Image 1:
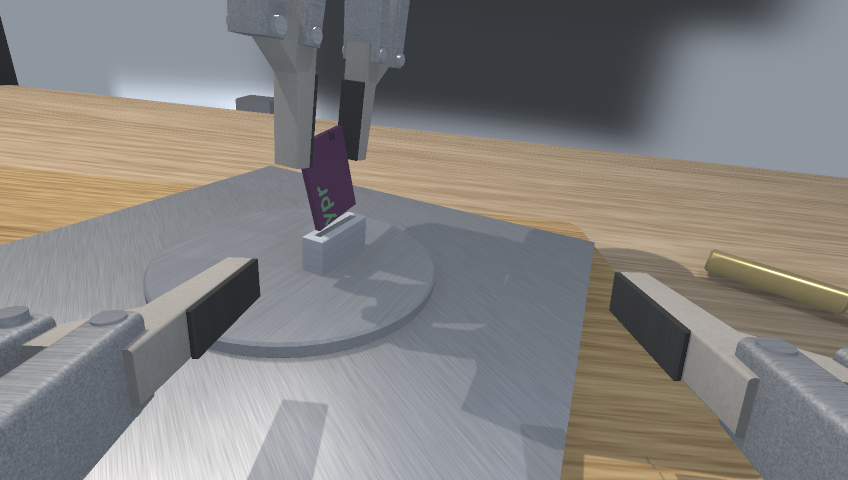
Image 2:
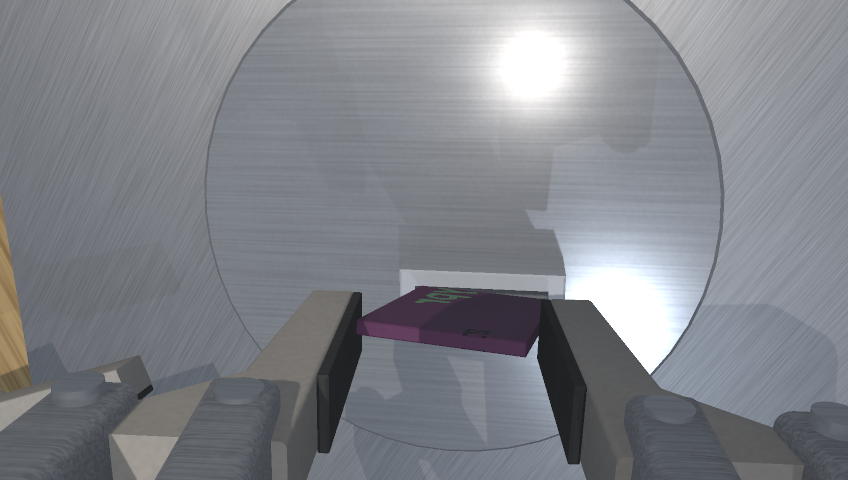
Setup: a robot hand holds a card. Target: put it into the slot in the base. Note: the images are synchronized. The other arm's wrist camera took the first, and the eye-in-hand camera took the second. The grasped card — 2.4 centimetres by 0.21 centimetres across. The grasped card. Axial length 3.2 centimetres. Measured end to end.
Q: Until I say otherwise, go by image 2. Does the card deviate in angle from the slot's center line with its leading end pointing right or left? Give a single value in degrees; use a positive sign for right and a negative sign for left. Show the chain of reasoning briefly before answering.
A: Leading end at (485, 298)
30 mm back along its center line: (441, 335)
If it were straight, that would be at (471, 368)
The difference has a component of 36.1 px left
At about 7.27 px/mm, that's 36.1 / 7.27 = 5.0 mm
Its rear end leans asin(5.0 / 30) = 10° that way, so its leading end points right
=> 10
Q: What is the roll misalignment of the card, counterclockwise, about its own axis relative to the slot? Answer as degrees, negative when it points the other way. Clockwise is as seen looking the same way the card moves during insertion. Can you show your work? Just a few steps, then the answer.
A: Across its leading end, its midline runs from (422, 291) to (552, 305)
Matched to the slot, that would run from (422, 292) to (553, 303)
So it's rolled about 2° clockwise
=> -2
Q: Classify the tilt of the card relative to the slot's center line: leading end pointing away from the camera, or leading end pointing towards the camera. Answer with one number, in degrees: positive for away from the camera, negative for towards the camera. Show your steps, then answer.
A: Leading end at (485, 298)
30 mm back along its center line: (441, 335)
If it were straight, that would be at (471, 368)
The difference has a component of 24.2 px towards the camera
At about 6.68 px/mm, that's 24.2 / 6.68 = 3.6 mm
Its rear end leans asin(3.6 / 30) = 7° that way, so its leading end points away from the camera
=> 7
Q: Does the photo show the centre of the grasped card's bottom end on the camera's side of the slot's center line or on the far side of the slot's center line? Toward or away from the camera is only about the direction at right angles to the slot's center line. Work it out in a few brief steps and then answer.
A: Image 2: leading end at (485, 298), slot at (480, 295)
Image 1: leading end at (336, 216), slot at (336, 225)
Let g be the gap along the axis, d the offset away from image 2's camera, and s the offset to the right in image 2
s ≈ 1.0 mm
In image 2 it looks 0.2 mm out along the axis: 0.33 g + 0.94 d - 0.01 s = 0.2
In image 1 it looks 3.3 mm out along the axis: 0.92 g - 0.27 d + 0.29 s = 3.3
Solving: g = 3.0 mm, d = -0.8 mm
=> Camera's side
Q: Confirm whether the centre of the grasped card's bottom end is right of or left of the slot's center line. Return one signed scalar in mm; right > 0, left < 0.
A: 1.0
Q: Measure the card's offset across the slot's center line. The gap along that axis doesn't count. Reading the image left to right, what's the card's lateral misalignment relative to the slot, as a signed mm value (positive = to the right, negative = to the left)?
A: +1.0 mm
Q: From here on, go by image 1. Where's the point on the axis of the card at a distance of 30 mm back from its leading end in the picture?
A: (321, 139)
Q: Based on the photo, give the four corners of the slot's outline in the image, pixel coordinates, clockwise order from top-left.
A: (314, 235), (350, 214), (356, 216), (320, 237)
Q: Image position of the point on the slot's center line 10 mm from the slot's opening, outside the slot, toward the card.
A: (337, 200)
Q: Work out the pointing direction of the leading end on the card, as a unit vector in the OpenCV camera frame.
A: [0.10, 0.88, 0.47]
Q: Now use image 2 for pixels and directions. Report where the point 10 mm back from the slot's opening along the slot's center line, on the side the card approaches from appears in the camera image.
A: (476, 314)
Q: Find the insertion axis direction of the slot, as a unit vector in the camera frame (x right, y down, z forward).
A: [0.15, -0.25, 0.96]
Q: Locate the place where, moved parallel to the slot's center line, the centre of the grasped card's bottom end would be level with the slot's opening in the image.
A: (486, 292)
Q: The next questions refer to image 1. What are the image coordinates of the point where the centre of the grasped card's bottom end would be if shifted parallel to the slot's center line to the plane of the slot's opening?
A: (336, 224)
